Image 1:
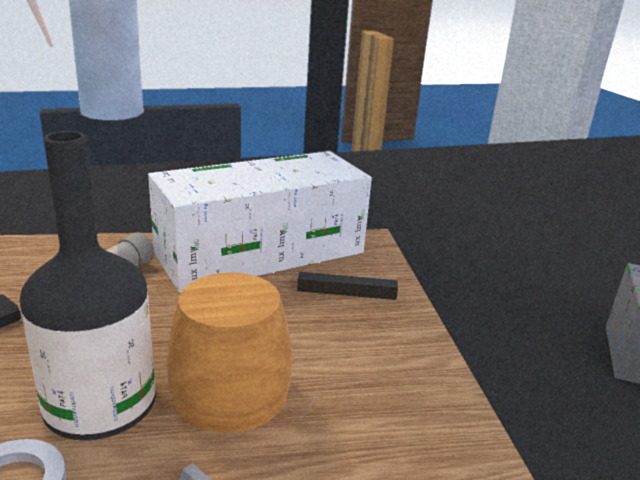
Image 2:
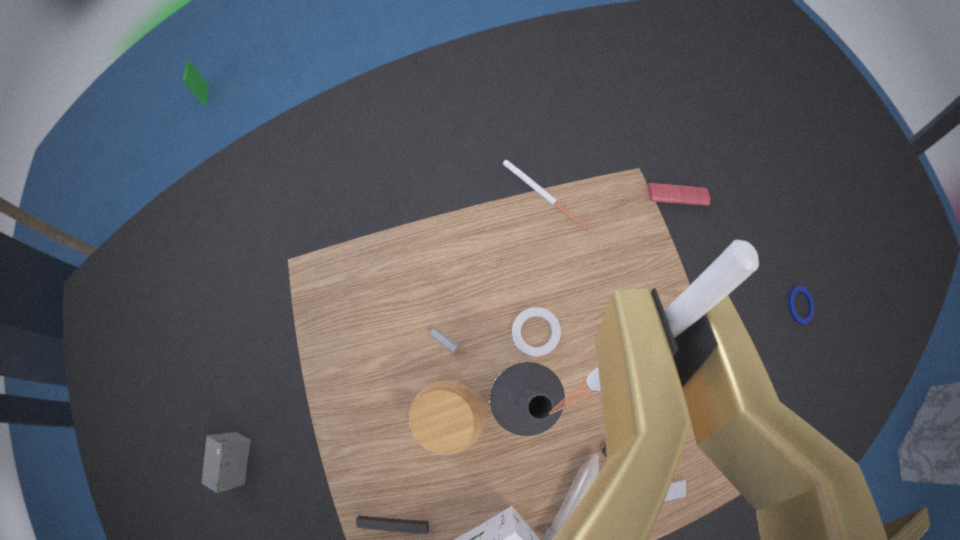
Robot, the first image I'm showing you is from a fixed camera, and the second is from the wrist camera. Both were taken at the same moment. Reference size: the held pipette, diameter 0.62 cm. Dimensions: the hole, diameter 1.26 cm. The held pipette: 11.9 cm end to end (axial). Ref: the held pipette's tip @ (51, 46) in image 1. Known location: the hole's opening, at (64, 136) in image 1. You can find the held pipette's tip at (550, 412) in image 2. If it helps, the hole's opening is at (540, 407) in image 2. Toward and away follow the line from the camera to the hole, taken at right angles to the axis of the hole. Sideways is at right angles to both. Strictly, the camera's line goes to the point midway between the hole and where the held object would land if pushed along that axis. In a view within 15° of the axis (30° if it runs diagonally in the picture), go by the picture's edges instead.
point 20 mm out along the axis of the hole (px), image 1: (57, 86)
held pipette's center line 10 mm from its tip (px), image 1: (40, 20)
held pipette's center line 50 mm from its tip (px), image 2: (597, 380)
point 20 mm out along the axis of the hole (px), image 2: (545, 410)
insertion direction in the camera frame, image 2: [0.04, 0.29, 0.96]
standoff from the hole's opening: 35.1 mm
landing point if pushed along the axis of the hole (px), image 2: (540, 406)
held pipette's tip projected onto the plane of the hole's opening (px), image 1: (64, 136)

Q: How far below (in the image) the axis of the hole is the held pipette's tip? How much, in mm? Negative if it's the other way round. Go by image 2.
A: -0.1

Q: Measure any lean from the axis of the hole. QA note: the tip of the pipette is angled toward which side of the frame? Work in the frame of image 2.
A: Left

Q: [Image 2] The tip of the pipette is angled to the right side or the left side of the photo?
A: It is angled to the left side.

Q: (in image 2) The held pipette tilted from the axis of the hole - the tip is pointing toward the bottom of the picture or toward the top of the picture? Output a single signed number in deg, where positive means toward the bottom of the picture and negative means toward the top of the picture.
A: 16

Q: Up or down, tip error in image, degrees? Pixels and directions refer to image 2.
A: Down 16°

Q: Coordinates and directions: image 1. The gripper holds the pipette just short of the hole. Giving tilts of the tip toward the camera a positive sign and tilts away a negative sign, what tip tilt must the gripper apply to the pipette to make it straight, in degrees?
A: +10°

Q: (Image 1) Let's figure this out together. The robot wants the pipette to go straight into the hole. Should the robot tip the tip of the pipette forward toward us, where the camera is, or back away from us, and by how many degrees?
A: Forward toward us, 10 degrees.

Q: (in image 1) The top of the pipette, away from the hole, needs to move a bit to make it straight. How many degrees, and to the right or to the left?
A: 16° to the right

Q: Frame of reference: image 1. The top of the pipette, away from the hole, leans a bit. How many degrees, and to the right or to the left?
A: 16° to the left
